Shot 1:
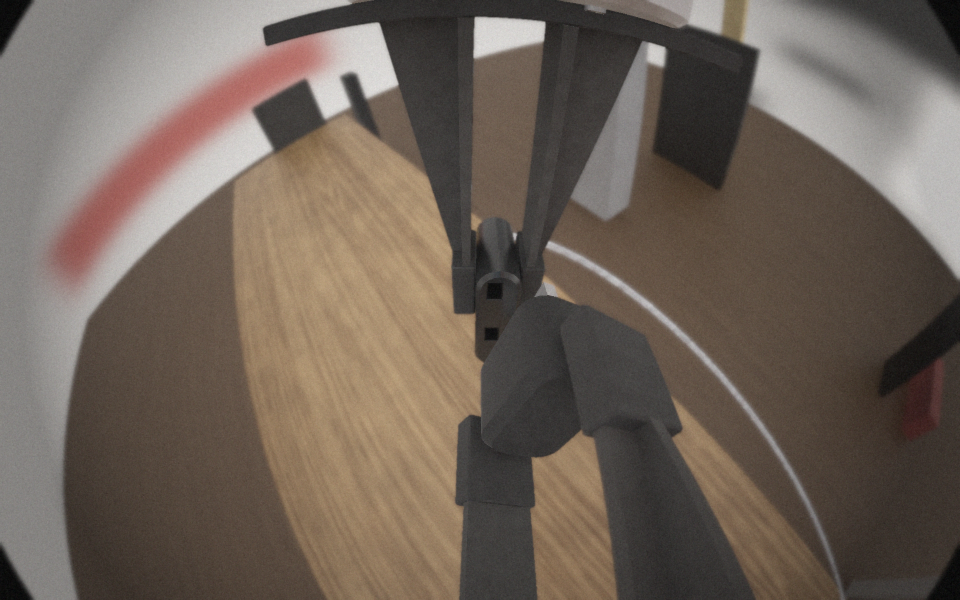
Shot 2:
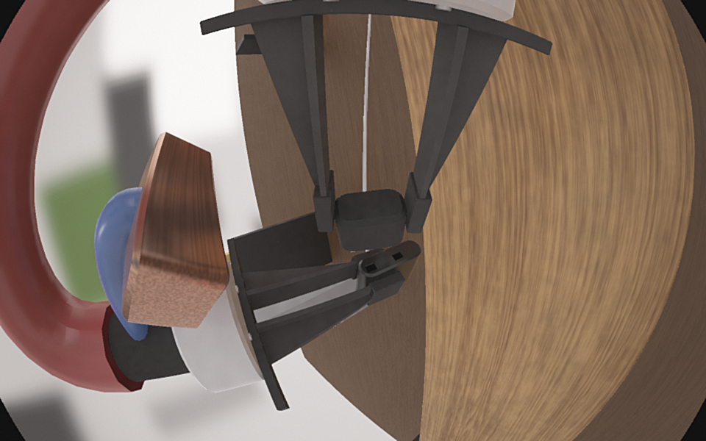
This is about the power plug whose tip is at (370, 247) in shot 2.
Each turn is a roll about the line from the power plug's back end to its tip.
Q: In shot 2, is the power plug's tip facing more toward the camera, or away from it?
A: Away

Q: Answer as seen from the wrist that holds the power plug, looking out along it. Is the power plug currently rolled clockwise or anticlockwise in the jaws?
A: Anticlockwise
